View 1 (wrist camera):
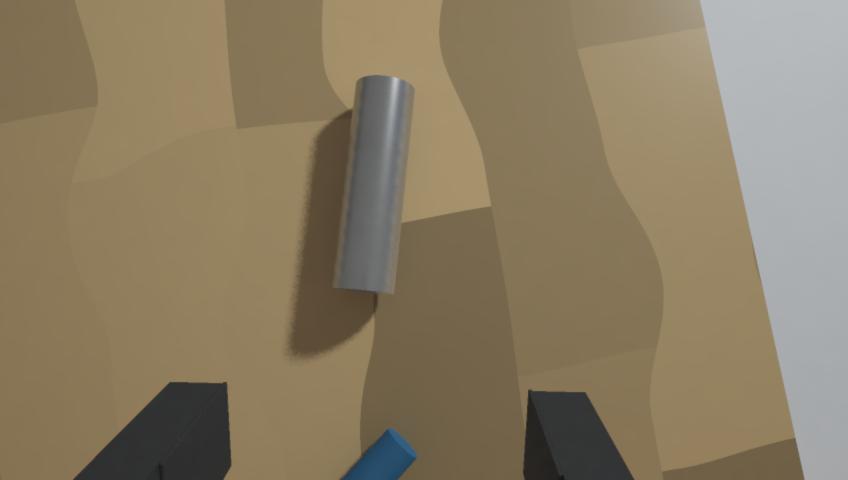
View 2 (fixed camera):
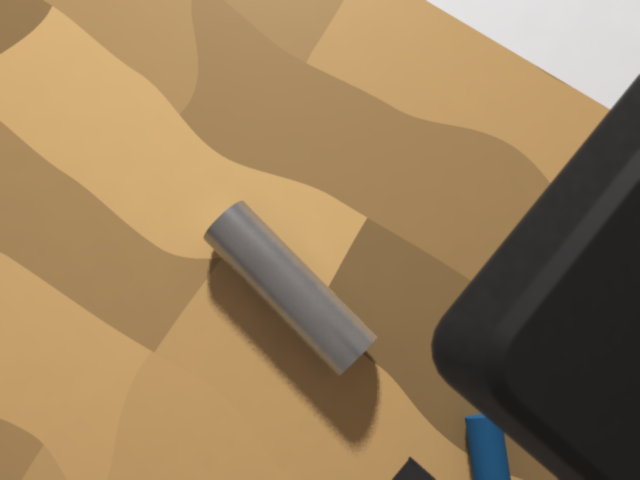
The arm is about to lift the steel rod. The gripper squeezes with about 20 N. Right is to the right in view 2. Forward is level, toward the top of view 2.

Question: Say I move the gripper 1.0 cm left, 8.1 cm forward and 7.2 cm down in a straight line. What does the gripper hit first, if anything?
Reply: Nothing
